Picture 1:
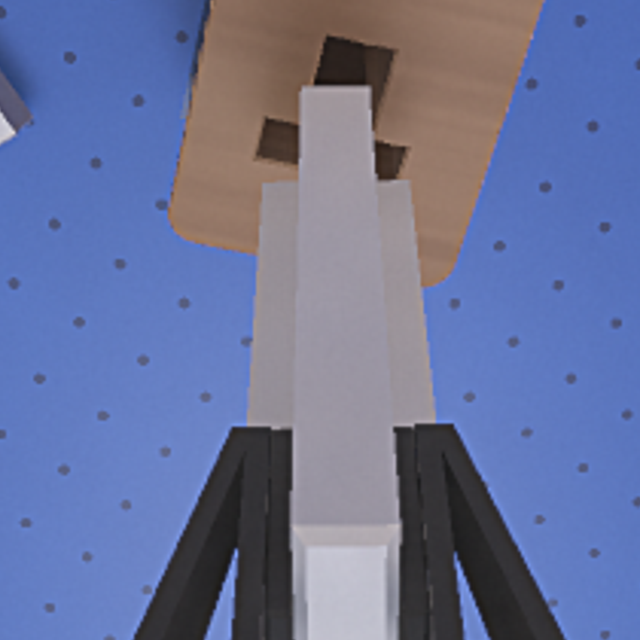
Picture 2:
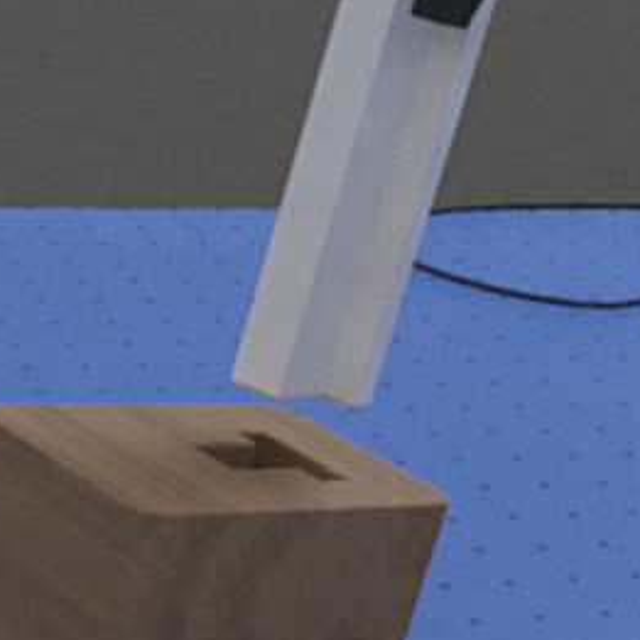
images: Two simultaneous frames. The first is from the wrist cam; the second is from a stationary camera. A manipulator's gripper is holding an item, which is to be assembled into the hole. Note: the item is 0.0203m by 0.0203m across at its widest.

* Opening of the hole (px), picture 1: (342, 109)
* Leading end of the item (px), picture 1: (335, 148)
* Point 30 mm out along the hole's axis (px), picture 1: (345, 215)
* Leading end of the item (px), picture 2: (285, 391)
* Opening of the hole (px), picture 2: (260, 455)
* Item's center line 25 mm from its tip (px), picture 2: (329, 243)
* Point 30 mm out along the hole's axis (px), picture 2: (309, 281)
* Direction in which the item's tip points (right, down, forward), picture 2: [-0.26, 0.91, 0.32]
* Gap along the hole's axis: 11.7 mm
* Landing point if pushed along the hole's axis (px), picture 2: (266, 457)
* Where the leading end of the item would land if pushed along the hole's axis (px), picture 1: (335, 110)
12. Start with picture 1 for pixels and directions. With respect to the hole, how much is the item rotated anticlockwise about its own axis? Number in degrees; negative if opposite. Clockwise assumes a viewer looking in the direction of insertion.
14
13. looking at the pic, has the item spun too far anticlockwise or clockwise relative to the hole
anticlockwise
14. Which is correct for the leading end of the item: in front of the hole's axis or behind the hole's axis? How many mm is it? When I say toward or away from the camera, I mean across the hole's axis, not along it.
0.1 mm behind
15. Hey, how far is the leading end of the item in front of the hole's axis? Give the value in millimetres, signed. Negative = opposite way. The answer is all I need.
-0.1
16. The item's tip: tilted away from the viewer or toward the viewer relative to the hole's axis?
Toward
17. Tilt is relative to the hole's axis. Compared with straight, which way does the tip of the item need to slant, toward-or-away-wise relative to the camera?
Away from the camera
